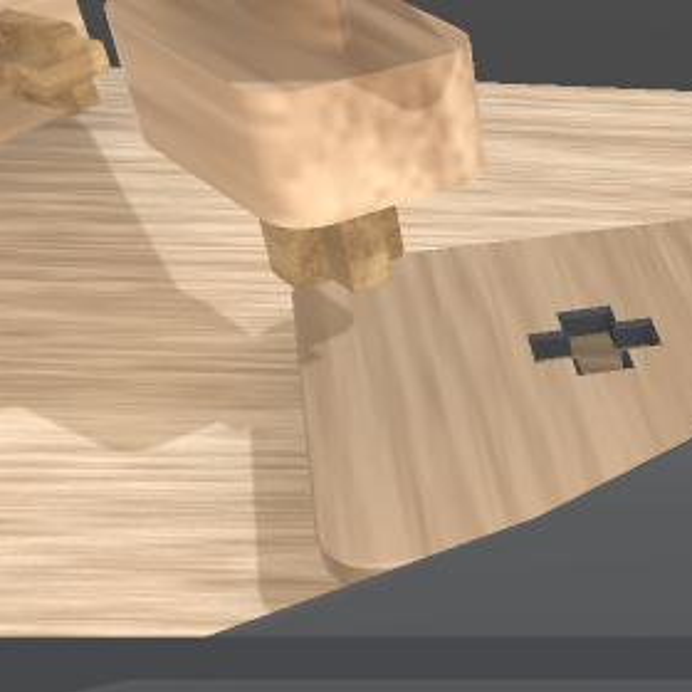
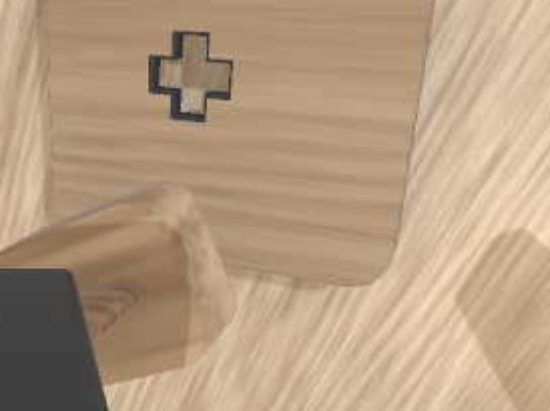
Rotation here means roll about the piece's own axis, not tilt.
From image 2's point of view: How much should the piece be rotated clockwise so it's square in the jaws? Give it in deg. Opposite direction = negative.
29
